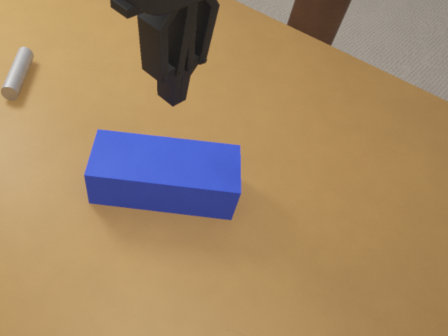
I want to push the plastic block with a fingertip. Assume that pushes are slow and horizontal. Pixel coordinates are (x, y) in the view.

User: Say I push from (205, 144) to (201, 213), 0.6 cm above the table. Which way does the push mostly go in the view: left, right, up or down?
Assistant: down

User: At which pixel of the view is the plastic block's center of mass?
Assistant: (164, 174)

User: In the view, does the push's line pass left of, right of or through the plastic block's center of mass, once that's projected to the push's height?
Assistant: Right of it

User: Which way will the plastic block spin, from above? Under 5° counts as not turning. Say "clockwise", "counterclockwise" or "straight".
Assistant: clockwise
